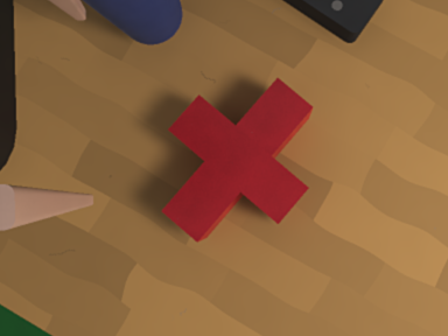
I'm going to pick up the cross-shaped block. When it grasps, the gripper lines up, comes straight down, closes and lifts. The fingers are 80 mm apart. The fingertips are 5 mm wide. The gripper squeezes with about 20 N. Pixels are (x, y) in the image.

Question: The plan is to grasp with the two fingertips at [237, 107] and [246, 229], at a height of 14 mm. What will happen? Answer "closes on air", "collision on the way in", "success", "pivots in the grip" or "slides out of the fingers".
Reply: success
